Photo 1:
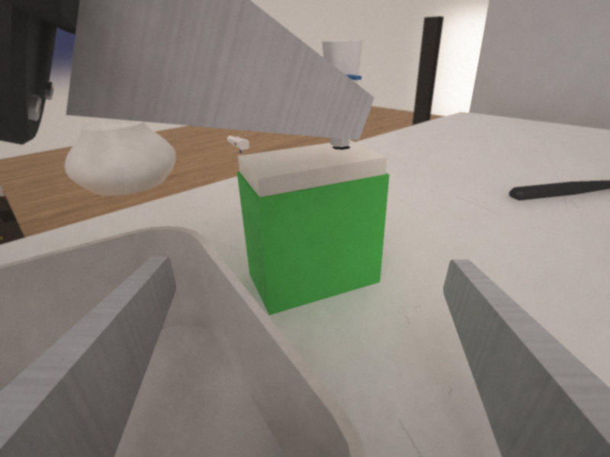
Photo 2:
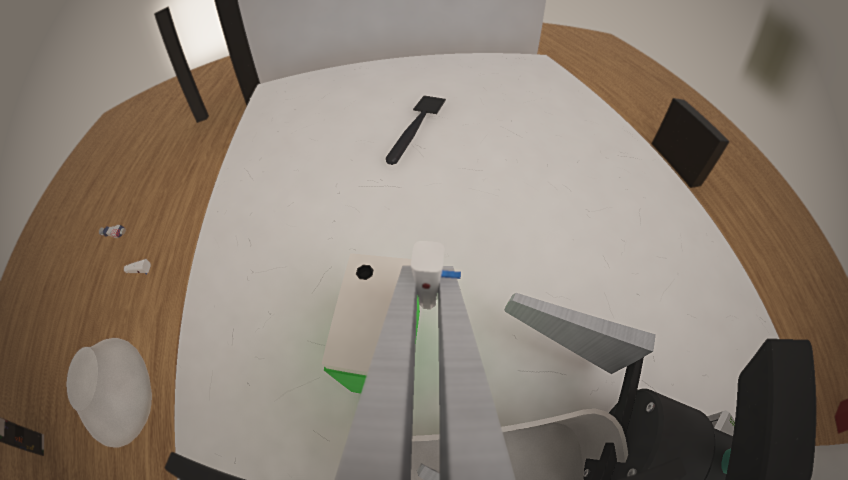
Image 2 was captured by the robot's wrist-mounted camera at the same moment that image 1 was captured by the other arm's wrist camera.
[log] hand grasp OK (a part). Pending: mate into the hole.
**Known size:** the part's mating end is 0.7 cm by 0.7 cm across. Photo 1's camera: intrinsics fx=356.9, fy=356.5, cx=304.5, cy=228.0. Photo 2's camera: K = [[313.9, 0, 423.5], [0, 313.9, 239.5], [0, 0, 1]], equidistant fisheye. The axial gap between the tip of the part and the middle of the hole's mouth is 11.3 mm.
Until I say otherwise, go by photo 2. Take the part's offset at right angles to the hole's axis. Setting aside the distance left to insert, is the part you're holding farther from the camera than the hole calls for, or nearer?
Nearer
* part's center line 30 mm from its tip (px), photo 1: (341, 54)
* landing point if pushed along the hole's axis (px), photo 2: (427, 312)
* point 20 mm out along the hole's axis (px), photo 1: (342, 103)
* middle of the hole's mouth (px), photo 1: (341, 147)
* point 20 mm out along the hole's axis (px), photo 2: (357, 248)
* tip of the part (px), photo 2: (427, 301)
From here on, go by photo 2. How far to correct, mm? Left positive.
25.2 mm
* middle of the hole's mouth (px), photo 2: (364, 272)
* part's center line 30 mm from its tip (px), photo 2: (427, 262)
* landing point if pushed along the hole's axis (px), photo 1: (339, 173)
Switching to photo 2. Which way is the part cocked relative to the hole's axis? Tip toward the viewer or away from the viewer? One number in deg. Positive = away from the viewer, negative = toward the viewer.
-0.1
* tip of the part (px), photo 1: (340, 144)
